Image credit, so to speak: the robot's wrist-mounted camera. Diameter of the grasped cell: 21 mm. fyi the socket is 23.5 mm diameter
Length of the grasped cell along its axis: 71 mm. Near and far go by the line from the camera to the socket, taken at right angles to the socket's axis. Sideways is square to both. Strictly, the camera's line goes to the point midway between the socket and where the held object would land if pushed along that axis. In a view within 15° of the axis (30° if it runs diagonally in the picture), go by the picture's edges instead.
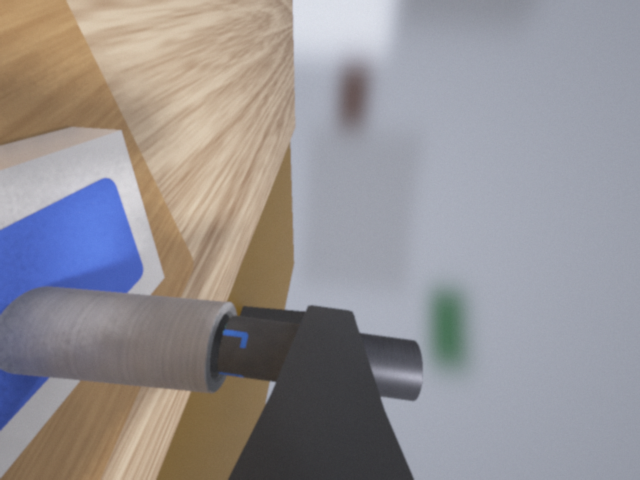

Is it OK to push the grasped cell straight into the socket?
No. Swing the grasped cell's tail end 2° toward the top of the picture and 3° nearer to the camera, pivoting on its tip. Move the grasped cell 3.7 mm further from the camera. Then guide it straight in.
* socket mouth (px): (223, 345)
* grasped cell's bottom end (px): (227, 343)
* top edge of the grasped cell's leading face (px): (233, 315)
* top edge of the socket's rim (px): (229, 314)
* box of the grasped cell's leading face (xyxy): [216, 315, 236, 374]
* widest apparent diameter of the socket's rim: 66 px
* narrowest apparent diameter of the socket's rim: 19 px
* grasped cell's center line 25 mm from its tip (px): (293, 353)
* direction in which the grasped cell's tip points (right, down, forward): [-0.99, -0.14, 0.01]
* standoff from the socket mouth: 2.3 mm
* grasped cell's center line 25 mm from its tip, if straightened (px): (293, 350)
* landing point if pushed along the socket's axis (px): (221, 343)
